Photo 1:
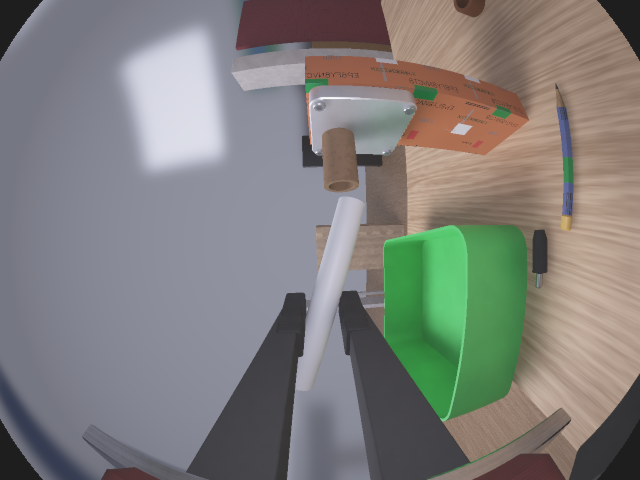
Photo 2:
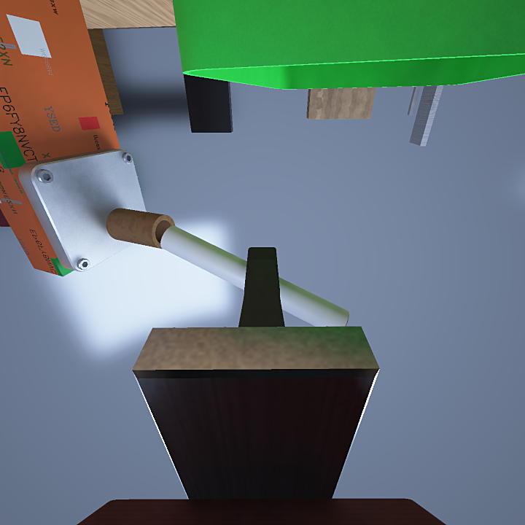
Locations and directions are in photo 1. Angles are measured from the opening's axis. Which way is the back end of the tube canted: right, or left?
It's canted left.
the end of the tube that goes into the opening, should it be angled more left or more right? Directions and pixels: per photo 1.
left
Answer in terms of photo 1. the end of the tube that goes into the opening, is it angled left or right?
right
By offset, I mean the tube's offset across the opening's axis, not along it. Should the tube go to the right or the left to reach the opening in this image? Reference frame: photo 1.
The left
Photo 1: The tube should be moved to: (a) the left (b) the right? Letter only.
a
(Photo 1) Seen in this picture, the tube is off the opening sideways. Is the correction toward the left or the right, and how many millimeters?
Toward the left, 5.2 mm
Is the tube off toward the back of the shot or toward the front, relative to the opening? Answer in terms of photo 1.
Toward the front
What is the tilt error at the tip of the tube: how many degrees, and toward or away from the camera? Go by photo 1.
2.6° away from the camera
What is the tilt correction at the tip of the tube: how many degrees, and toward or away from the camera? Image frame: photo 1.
2.6° toward the camera
